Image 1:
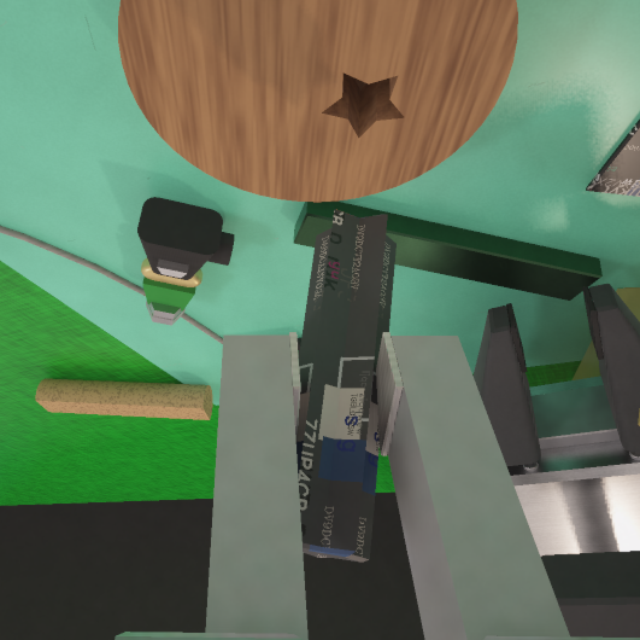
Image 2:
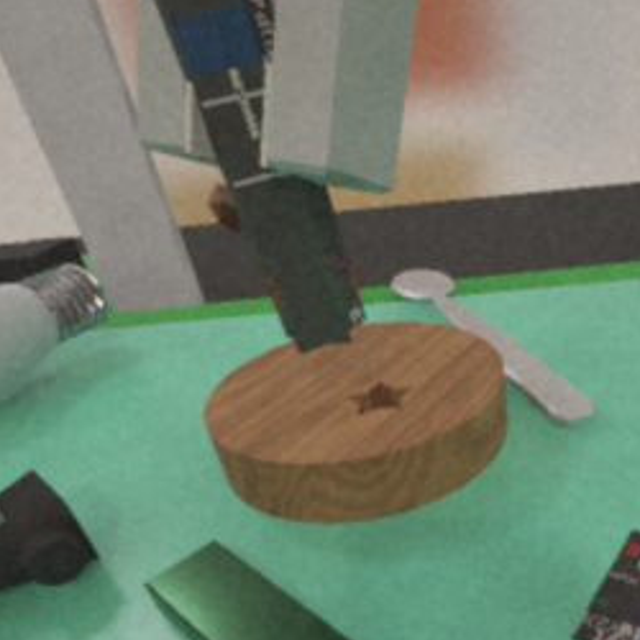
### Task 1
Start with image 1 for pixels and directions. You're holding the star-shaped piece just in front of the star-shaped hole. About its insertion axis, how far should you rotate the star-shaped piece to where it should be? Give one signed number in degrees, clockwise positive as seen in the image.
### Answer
+2°

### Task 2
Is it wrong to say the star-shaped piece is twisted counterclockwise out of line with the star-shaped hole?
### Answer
No

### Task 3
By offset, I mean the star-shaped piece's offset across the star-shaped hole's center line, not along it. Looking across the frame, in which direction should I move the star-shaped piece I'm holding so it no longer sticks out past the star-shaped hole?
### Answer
To the right.

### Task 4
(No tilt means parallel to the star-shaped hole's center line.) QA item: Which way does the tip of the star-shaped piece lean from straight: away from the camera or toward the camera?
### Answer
The tip leans 4° toward the camera.

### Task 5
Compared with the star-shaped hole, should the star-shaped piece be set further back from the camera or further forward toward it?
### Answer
Further forward

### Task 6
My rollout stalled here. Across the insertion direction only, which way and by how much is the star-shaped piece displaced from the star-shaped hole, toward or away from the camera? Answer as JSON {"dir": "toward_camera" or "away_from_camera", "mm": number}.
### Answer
{"dir": "away_from_camera", "mm": 15}

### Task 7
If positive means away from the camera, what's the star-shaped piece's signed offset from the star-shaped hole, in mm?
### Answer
+15 mm

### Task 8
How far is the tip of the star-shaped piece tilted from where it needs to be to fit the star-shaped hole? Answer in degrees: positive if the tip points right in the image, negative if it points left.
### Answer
+4°
